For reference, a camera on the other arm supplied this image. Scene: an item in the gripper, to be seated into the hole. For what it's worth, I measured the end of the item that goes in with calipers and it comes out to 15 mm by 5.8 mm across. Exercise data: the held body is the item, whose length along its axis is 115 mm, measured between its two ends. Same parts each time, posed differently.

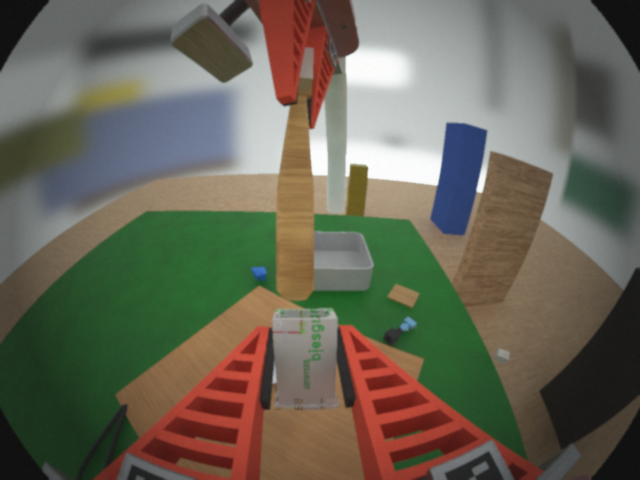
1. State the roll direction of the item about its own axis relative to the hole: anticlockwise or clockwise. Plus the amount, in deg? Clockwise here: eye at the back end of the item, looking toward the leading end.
Anticlockwise, 6°

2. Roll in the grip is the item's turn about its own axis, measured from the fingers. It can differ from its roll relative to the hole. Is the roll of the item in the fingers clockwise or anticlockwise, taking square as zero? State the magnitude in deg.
Anticlockwise, 27°

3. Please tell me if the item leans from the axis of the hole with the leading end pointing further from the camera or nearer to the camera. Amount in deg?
Further, 1°

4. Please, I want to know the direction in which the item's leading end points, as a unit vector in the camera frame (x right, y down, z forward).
[0.00, 1.00, 0.01]

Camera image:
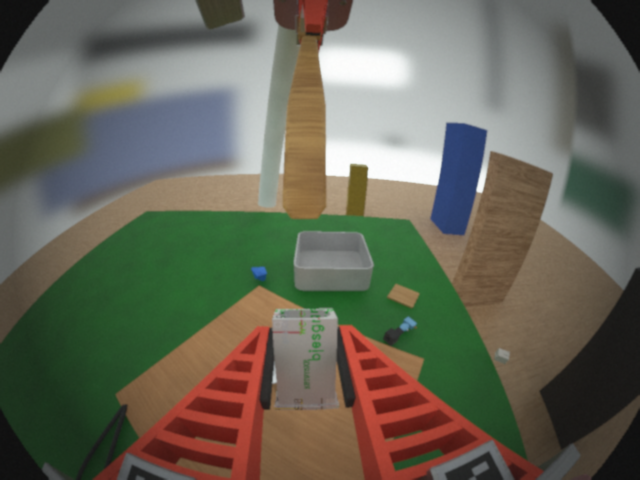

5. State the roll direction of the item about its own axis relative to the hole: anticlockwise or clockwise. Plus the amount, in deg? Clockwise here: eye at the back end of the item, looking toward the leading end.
0°

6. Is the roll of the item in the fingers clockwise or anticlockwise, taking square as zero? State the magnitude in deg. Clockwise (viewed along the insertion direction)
0°

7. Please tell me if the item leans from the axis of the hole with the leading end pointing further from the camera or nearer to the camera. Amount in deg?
0°

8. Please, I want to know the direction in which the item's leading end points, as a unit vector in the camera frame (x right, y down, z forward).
[0.00, 1.00, -0.01]

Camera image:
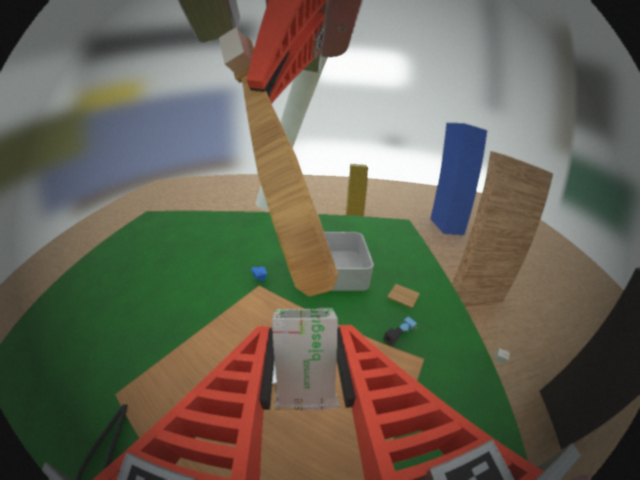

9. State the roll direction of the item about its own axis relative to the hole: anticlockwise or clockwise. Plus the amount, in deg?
Clockwise, 19°

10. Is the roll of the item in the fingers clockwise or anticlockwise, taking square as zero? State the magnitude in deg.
Clockwise, 19°

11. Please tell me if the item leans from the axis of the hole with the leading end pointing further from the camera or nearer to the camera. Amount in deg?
Further, 1°

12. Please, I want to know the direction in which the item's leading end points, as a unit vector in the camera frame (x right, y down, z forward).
[0.33, 0.94, 0.01]

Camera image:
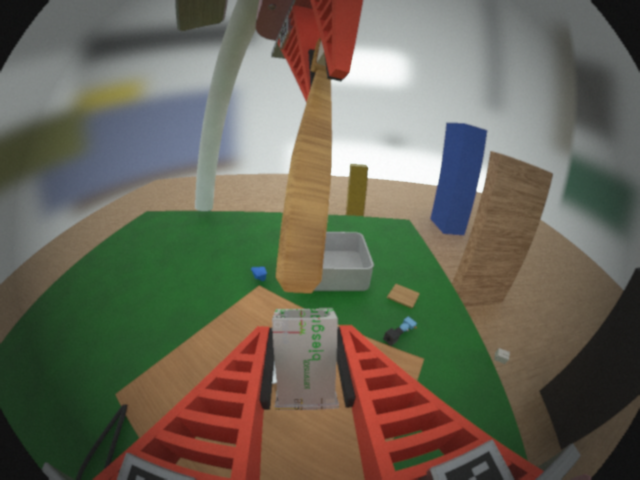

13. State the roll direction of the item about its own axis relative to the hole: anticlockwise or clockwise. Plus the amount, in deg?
Anticlockwise, 18°

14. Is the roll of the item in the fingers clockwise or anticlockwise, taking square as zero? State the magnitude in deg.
0°

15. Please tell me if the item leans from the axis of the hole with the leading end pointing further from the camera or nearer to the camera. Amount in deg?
Nearer, 4°

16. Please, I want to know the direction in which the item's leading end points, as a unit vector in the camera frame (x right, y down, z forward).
[-0.10, 0.99, -0.10]

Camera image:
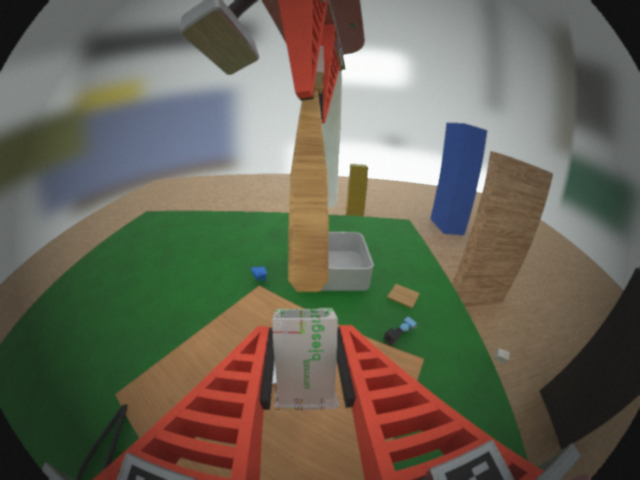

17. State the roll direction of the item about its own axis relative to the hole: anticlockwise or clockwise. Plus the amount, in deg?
Anticlockwise, 4°

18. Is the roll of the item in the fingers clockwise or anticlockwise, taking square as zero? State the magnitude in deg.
Anticlockwise, 22°

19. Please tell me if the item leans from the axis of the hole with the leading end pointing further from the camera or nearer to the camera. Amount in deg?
Nearer, 3°

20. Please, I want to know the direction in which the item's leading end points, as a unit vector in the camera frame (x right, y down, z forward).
[0.00, 1.00, -0.07]

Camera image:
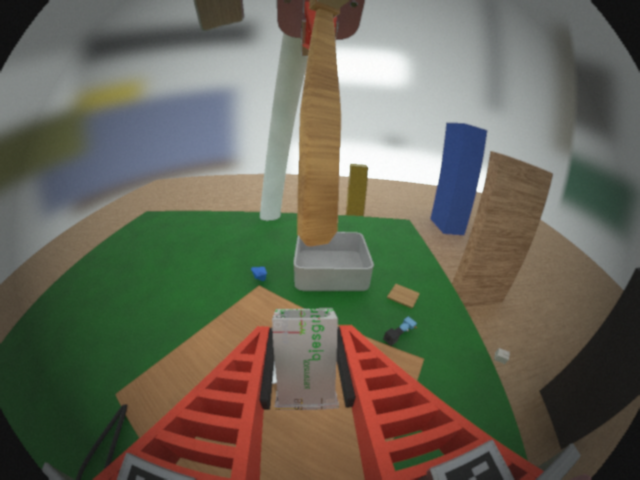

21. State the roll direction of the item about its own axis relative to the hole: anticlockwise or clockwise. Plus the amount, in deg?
Anticlockwise, 27°

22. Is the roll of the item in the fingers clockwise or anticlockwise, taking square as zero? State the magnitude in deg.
Anticlockwise, 27°

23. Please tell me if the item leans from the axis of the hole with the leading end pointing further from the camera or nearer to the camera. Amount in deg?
Further, 17°

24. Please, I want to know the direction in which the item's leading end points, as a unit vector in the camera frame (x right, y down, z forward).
[-0.03, 0.96, 0.29]

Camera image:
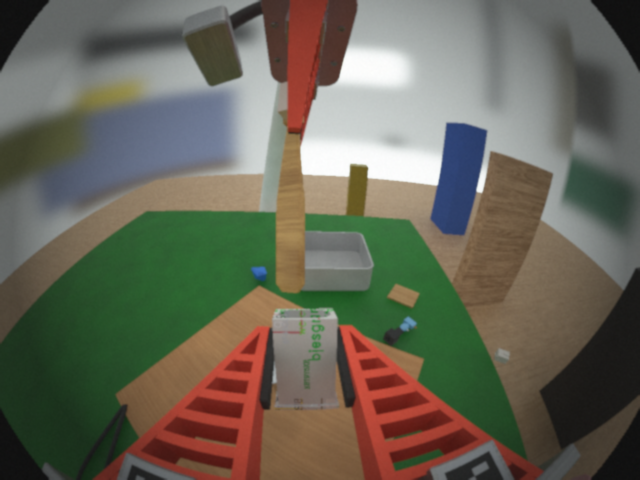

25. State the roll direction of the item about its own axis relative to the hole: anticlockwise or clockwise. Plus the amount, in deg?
Clockwise, 22°

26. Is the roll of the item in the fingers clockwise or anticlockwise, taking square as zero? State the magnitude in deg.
Clockwise, 22°

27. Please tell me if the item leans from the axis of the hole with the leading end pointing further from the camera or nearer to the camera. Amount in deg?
Nearer, 2°

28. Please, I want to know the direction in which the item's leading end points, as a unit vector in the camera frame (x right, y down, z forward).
[0.00, 1.00, -0.05]

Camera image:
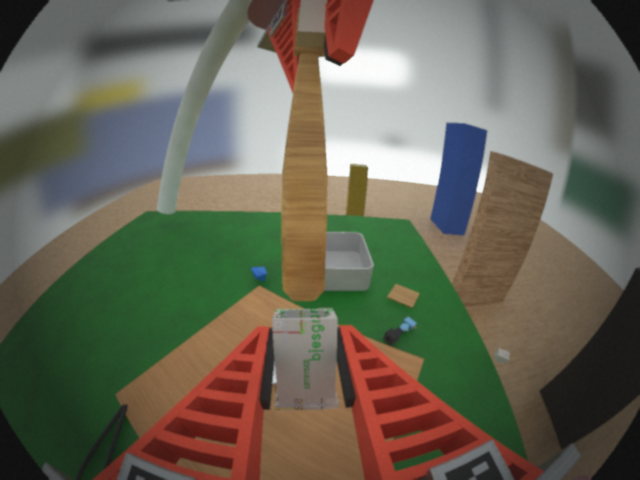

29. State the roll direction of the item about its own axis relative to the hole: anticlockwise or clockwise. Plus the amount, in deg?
Anticlockwise, 1°

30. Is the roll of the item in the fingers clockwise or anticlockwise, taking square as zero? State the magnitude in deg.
Clockwise, 27°

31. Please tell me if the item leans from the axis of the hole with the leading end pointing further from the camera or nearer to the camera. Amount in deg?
Further, 13°

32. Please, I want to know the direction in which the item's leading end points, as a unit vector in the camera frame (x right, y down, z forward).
[-0.02, 0.98, 0.21]
